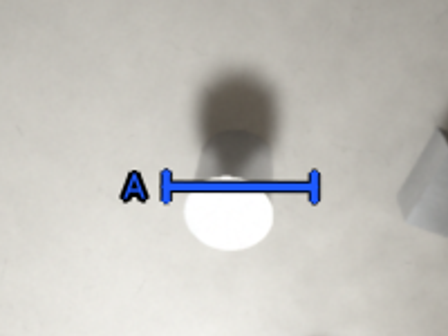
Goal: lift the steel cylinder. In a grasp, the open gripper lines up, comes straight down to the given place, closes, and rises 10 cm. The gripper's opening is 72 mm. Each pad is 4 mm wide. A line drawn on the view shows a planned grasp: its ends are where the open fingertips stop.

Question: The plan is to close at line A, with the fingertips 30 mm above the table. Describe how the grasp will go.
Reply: It's held firmly, and lifts cleanly.
